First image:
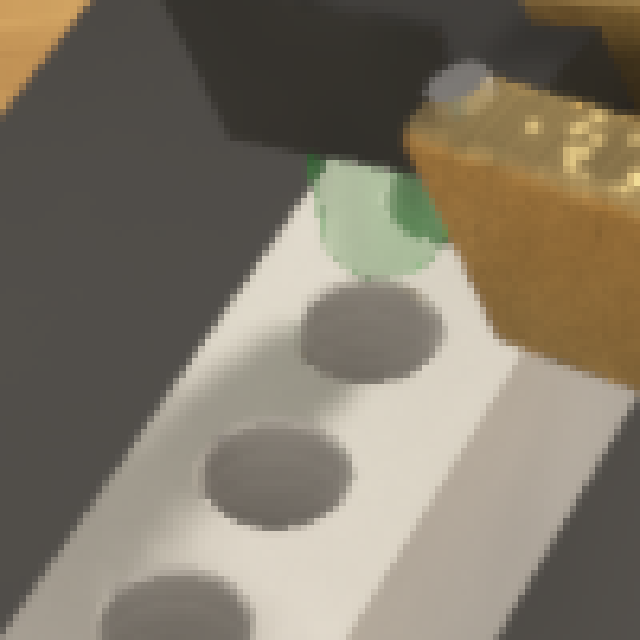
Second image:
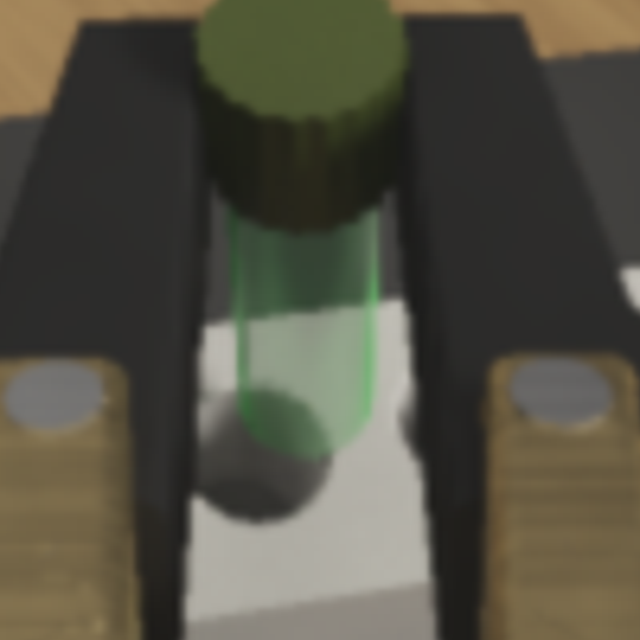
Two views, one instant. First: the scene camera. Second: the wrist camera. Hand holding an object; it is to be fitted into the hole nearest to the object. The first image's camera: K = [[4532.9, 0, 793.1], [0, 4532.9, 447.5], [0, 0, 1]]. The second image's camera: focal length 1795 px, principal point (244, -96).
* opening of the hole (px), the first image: (368, 330)
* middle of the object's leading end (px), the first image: (386, 238)
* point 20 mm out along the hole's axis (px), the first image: (370, 153)
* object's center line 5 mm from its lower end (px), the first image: (379, 196)
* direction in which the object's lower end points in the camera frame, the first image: [0.05, 0.66, 0.75]
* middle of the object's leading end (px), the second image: (306, 402)
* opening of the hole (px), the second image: (254, 450)
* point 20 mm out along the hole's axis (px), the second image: (274, 332)
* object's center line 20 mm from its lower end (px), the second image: (303, 254)
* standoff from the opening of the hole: 8 mm
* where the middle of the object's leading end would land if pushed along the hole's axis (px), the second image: (297, 443)
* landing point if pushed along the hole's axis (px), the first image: (385, 302)
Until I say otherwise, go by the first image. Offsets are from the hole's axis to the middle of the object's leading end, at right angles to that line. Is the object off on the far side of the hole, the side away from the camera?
Yes
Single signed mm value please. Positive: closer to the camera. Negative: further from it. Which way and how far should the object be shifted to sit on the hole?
3
